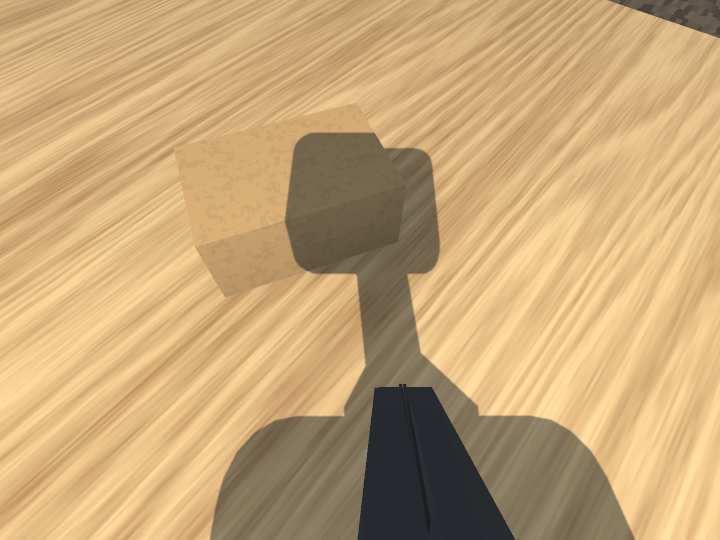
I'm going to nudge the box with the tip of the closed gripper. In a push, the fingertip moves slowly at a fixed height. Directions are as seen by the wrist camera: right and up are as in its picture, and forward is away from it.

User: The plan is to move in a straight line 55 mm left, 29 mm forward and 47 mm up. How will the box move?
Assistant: It slides, and turns clockwise by about 30° (seen from above).

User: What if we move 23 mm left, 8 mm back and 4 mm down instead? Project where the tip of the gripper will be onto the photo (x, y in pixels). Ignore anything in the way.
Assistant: (297, 444)
